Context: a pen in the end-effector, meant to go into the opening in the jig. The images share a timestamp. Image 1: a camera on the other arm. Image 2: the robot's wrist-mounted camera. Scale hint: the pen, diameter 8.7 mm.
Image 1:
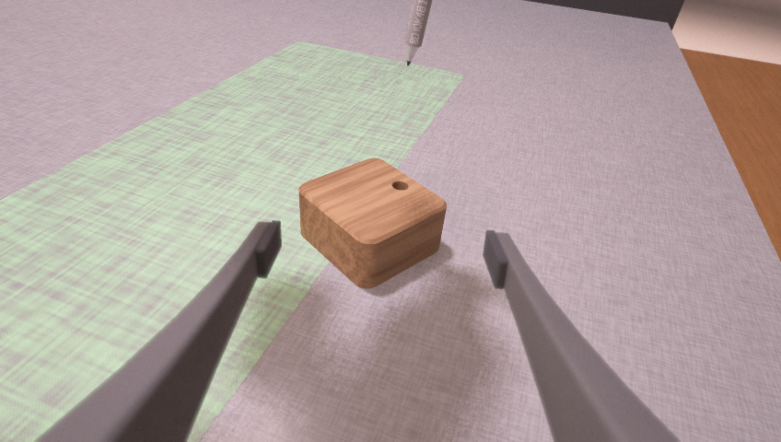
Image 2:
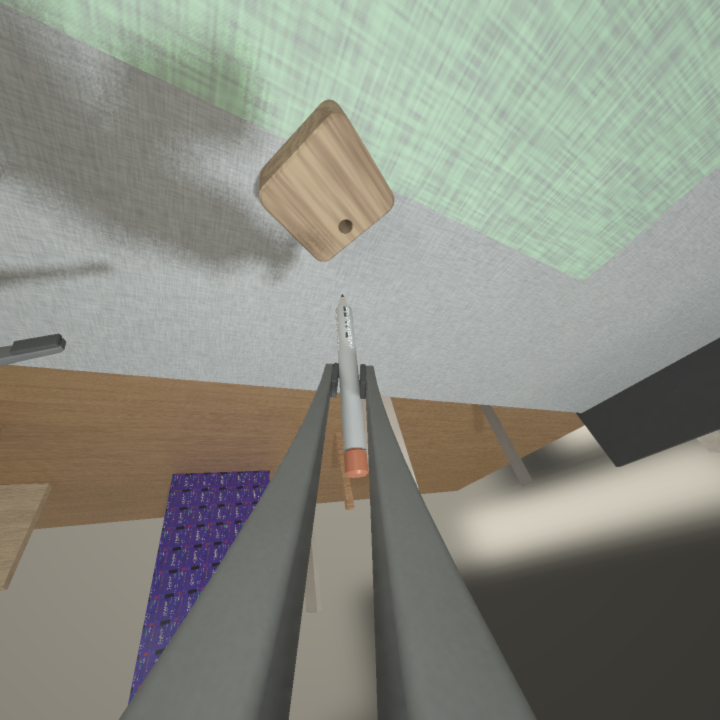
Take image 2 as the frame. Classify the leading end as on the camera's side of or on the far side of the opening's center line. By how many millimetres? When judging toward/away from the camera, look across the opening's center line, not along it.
8.8 mm to the camera's side
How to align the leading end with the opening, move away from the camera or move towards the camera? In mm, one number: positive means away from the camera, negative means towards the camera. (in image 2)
8.8
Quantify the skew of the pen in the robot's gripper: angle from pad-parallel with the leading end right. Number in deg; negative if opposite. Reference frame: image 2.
-6
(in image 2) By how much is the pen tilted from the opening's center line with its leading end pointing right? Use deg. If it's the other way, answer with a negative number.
7
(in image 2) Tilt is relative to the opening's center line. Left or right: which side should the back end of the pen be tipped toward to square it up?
Right
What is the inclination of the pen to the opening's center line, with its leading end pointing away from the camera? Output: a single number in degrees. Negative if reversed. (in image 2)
-4
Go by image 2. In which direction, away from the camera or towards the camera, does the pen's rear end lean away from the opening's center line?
Away
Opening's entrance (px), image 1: (400, 185)
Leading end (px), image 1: (408, 65)
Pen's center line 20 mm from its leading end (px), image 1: (416, 26)
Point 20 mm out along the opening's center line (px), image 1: (403, 157)
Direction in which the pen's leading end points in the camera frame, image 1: [-0.19, 0.71, 0.68]
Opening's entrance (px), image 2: (345, 227)
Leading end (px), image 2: (342, 294)
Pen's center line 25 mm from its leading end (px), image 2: (345, 331)
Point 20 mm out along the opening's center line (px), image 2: (350, 241)
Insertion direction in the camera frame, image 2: [-0.19, -0.77, 0.61]
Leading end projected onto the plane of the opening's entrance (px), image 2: (323, 222)
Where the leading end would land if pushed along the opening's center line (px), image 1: (394, 199)
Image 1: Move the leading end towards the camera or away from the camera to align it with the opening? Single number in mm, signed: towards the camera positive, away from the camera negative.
-16.4
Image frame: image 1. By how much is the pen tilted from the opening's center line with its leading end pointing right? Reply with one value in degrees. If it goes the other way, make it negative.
-7
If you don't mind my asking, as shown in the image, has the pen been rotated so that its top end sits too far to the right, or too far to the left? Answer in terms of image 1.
Its top end sits 7° too far to the right.
